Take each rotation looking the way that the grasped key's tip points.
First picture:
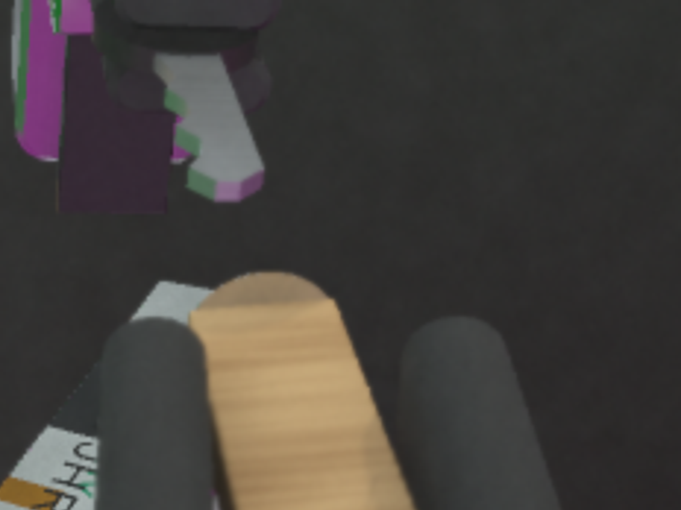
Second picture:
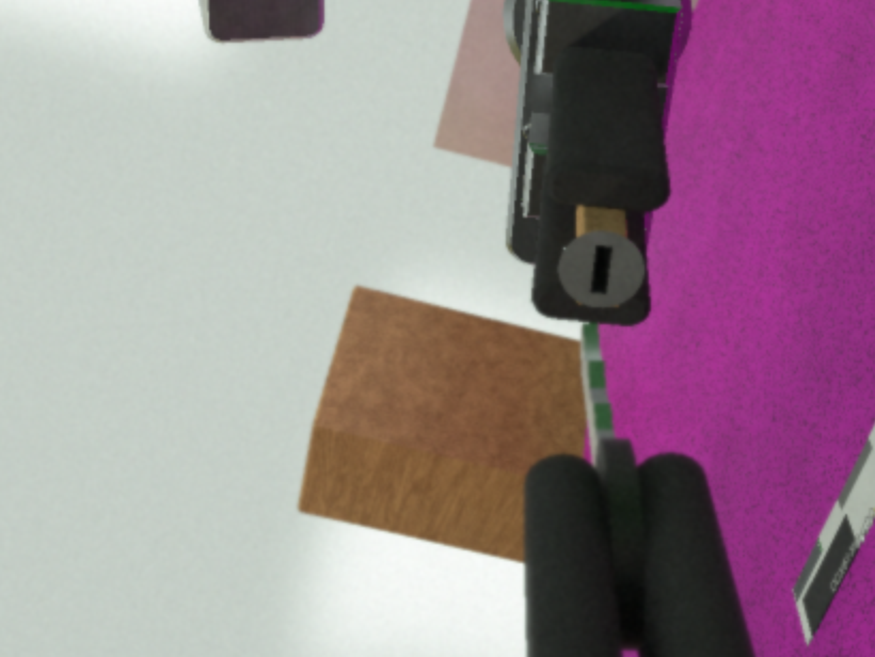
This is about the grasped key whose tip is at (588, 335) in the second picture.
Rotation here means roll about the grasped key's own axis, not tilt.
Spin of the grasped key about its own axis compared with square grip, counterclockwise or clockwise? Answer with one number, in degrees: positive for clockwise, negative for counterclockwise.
0
